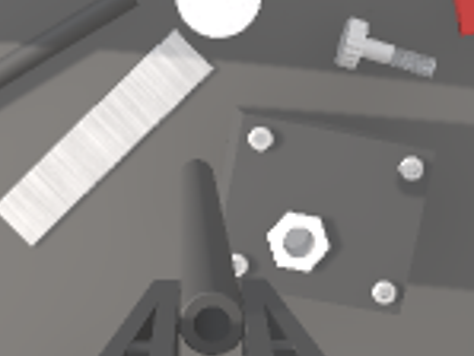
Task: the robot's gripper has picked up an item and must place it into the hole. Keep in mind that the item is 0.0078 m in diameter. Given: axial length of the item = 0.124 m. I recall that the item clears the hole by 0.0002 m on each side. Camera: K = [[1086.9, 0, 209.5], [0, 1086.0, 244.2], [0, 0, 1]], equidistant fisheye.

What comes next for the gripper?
Move the item 26.6 mm right and 20.1 mm down in the image. Then push it straight in.
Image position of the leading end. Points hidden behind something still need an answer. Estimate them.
(196, 176)
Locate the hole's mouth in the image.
(299, 242)
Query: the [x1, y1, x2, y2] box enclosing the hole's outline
[283, 226, 315, 258]
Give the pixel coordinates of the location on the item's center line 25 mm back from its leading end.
(198, 193)
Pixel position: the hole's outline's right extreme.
(315, 242)
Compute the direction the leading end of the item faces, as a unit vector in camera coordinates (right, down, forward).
[-0.03, -0.20, 0.98]
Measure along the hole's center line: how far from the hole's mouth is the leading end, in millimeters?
Hard to tell when looking along the axis: roughly 14 to 43 mm. A side view would settle it.
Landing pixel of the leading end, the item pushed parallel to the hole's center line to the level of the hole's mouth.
(195, 164)
